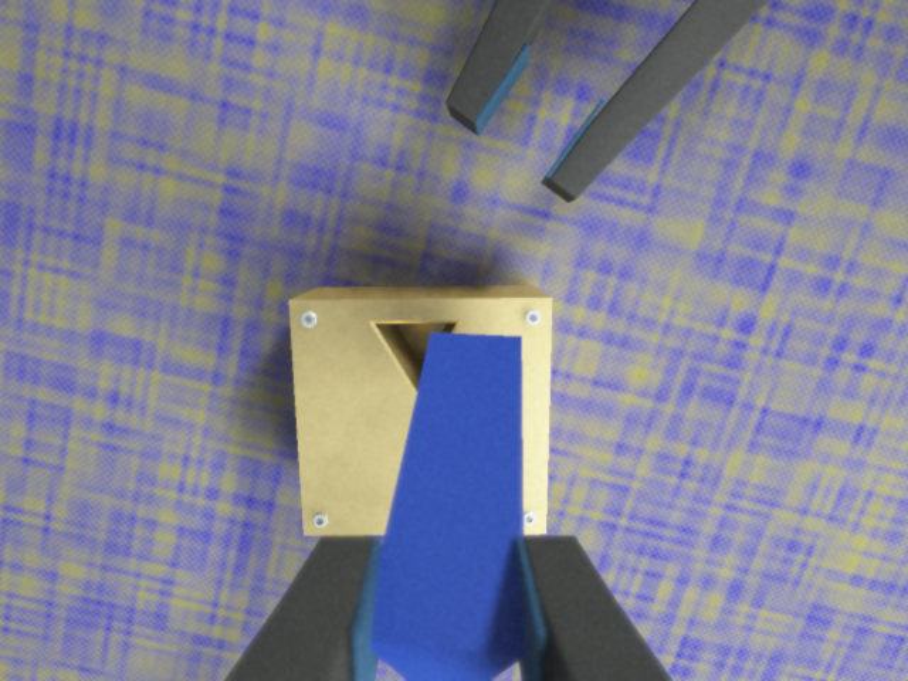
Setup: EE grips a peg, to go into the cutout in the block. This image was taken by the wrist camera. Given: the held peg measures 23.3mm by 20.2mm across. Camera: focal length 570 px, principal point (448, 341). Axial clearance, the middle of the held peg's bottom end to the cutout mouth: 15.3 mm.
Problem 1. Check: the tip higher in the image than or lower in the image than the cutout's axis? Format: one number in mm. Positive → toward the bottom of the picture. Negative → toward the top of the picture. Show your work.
Tip at (475, 355), cutout at (416, 347)
Gap along the axis ≈ 15.3 mm
Pushed straight in, it lands at (473, 343)
Its miss has a component of 3.3 px toward the top of the picture
Scale that way ≈ 3.41 px/mm
Offset = 3.3 / 3.41 = 1.0 mm
=> -1.0
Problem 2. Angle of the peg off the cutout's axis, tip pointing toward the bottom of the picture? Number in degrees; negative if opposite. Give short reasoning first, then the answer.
Tip at (475, 355)
50 mm back along its center line: (459, 510)
If it were straight, that would be at (489, 417)
The difference has a component of 102.3 px toward the bottom of the picture
At about 5.15 px/mm, that's 102.3 / 5.15 = 19.9 mm
Its rear end leans asin(19.9 / 50) = 23° that way, so its tip points toward the top of the picture
=> -23
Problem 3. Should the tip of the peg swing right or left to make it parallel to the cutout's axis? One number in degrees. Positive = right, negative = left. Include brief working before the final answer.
Tip at (475, 355)
50 mm back along its center line: (459, 510)
If it were straight, that would be at (489, 417)
The difference has a component of 27.7 px left
At about 5.49 px/mm, that's 27.7 / 5.49 = 5.0 mm
Its rear end leans asin(5.0 / 50) = 6° that way, so its tip points right
=> -6
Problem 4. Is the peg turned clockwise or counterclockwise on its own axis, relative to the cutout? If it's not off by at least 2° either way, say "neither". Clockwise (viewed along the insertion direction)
neither
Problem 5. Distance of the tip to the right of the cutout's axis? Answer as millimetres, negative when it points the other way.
16.5
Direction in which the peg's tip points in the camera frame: [0.10, -0.57, 0.82]
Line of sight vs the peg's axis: 36°
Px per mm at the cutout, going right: 3.5
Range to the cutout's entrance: 16.4 cm
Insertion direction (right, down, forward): [0.00, -0.19, 0.98]
